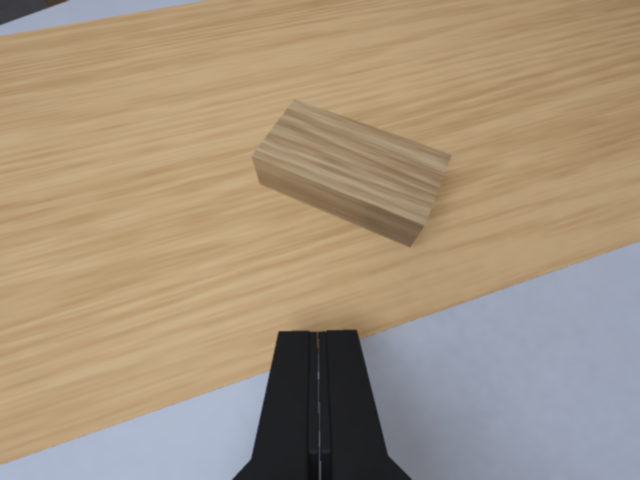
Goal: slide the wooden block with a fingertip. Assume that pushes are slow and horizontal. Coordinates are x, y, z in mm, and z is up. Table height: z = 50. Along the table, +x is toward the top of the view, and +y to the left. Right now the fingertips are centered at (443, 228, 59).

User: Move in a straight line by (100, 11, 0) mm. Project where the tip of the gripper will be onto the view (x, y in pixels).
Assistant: (294, 121)

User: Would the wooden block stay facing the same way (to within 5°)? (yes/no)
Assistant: no

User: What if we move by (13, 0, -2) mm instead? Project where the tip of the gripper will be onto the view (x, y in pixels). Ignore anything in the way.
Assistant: (318, 312)
